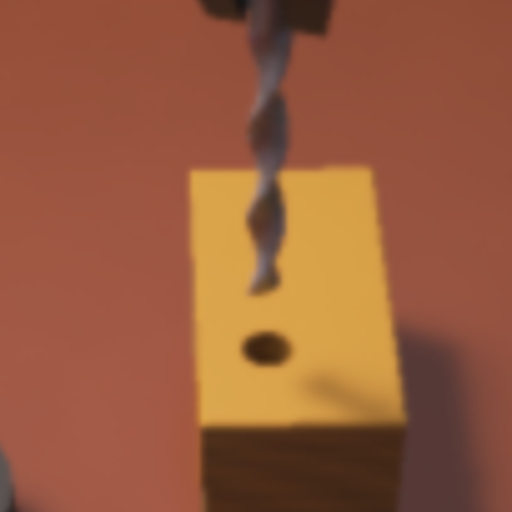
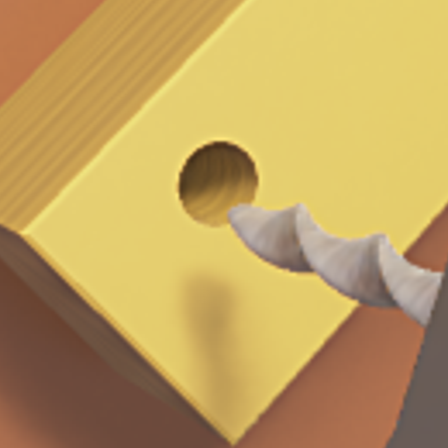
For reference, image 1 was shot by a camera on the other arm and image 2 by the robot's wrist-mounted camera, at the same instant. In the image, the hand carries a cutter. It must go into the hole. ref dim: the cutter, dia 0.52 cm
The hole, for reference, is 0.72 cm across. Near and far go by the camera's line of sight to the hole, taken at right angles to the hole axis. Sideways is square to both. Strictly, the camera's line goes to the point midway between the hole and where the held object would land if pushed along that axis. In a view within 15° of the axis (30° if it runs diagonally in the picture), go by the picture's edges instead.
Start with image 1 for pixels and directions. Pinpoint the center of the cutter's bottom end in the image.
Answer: (264, 288)
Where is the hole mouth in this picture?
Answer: (267, 349)
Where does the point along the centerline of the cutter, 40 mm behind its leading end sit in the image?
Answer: (270, 10)
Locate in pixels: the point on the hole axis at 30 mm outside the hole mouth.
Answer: (272, 164)
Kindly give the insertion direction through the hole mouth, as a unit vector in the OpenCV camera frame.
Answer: [-0.03, 0.62, 0.78]
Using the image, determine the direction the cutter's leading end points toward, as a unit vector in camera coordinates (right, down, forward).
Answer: [-0.03, 0.62, 0.78]
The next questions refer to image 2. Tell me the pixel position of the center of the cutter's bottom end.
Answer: (256, 222)
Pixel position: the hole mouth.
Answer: (218, 184)
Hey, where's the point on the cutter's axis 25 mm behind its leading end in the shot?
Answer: (408, 282)
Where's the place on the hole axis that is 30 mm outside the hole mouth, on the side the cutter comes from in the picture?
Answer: (386, 246)
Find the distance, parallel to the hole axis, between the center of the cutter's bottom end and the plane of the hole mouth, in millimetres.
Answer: 12.4 mm
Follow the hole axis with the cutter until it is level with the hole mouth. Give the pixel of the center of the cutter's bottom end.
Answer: (194, 197)
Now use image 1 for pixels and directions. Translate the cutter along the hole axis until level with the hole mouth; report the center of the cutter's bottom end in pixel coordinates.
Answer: (262, 360)
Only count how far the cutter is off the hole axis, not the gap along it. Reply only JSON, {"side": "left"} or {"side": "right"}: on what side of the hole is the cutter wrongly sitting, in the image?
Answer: {"side": "left"}
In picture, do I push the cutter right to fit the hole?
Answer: Yes
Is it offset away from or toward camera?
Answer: Toward
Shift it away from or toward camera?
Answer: Away
